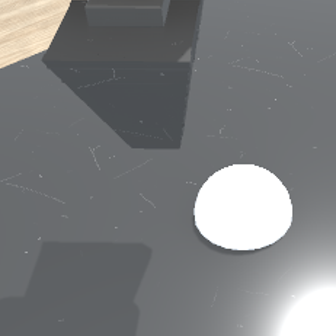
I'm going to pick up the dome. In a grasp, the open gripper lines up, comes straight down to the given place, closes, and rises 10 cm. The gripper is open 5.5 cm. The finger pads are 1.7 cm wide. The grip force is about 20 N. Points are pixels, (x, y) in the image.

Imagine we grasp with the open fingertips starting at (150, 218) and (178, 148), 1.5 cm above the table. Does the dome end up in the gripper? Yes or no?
No
